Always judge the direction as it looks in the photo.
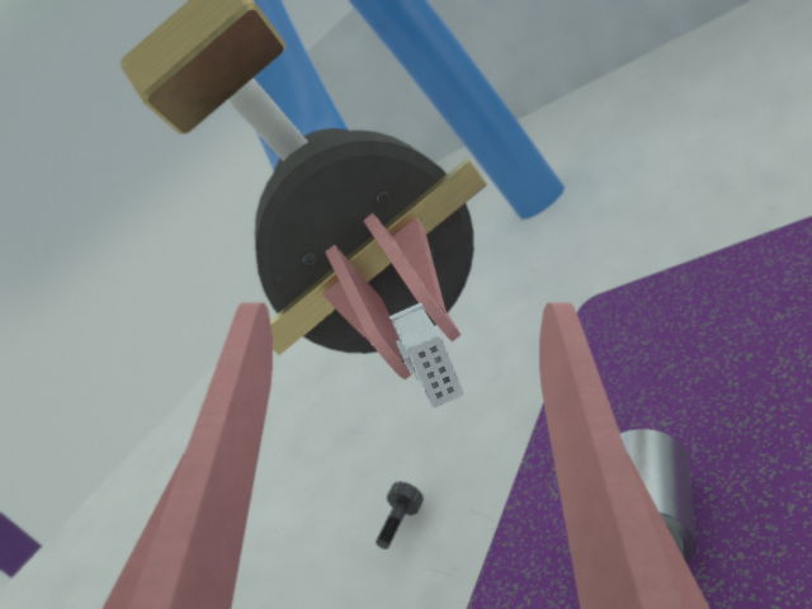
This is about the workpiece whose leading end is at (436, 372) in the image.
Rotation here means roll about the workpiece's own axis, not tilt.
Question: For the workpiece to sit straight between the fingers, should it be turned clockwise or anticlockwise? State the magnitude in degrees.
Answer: Anticlockwise, 17°
